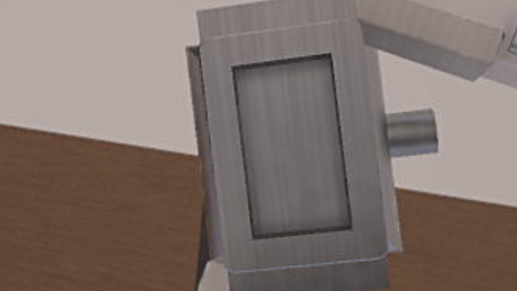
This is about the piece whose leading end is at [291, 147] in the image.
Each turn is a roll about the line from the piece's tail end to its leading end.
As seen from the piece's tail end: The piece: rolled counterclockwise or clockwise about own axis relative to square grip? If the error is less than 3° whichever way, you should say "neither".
Clockwise
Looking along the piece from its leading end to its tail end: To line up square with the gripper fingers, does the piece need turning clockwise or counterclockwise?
Clockwise
